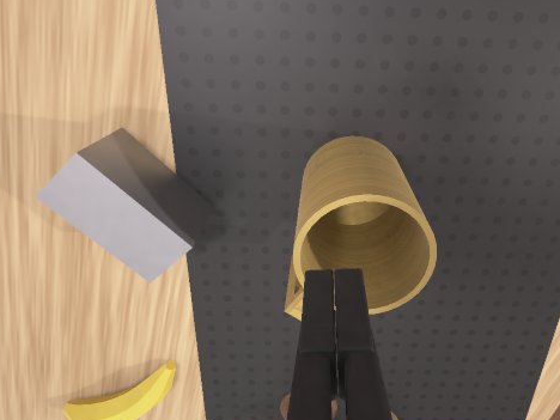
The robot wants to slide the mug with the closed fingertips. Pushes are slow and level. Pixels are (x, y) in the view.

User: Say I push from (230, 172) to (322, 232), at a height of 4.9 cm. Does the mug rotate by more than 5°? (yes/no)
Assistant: yes

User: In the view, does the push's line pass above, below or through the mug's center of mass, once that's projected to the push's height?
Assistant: Below it

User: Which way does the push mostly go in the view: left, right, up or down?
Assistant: right
